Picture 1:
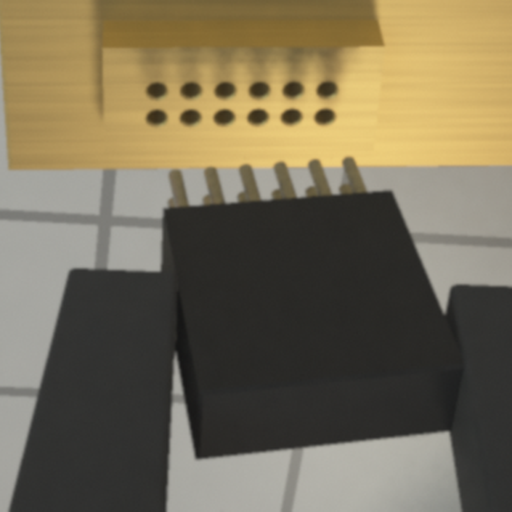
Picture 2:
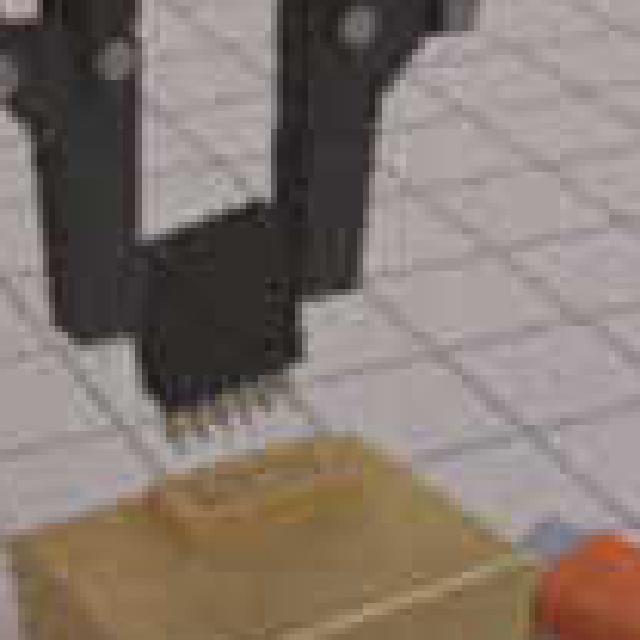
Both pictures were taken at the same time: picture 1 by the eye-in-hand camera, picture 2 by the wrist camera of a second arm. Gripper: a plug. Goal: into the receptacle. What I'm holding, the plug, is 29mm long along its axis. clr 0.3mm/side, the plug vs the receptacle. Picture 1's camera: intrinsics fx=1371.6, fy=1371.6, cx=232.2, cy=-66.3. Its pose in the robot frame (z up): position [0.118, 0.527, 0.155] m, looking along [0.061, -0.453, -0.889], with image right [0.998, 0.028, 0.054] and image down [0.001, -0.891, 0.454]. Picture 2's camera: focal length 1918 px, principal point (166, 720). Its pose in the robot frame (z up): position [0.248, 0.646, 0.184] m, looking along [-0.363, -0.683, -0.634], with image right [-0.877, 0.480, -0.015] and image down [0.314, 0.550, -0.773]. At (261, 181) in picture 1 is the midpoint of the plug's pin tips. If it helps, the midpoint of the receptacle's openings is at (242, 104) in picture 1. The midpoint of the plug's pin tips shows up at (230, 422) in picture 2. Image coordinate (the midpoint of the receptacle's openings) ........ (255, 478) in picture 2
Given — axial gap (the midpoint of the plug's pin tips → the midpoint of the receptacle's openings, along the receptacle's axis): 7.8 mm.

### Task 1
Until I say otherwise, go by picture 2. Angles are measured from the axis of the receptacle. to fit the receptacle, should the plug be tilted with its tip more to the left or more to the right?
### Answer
left
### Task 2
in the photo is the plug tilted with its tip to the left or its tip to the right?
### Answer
right
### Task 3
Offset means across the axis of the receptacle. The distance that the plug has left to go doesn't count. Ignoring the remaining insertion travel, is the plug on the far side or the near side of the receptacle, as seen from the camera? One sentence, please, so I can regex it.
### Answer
It is on the far side.
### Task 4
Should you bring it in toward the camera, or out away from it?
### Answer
In toward the camera
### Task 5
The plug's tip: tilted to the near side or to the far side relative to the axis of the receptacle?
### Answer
far side
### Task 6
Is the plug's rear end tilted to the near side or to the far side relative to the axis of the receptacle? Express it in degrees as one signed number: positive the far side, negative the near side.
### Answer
-4.7
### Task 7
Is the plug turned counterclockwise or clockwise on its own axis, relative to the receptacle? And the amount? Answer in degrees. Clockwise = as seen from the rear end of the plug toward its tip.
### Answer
1.3 deg clockwise
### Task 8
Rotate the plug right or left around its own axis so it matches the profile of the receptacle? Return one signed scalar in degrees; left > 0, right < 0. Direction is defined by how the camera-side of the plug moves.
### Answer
-1.3
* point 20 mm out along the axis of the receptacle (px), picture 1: (254, 241)
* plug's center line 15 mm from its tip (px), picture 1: (293, 289)
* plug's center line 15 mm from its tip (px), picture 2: (216, 328)
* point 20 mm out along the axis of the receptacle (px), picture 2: (251, 348)
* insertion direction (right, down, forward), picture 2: [0.05, 0.81, 0.58]
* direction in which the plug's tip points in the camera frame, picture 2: [0.15, 0.75, 0.64]
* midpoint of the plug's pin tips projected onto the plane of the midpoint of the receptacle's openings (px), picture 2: (232, 471)
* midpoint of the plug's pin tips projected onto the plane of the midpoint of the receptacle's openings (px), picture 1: (256, 131)
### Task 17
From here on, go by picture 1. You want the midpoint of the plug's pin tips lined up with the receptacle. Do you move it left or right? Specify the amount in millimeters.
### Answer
1.2 mm left
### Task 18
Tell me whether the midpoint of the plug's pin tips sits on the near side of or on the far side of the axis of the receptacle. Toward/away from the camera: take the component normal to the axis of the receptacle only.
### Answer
far side
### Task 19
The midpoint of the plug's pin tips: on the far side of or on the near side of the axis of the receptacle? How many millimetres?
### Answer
3.8 mm to the far side
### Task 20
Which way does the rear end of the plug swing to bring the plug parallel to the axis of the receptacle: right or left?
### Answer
left
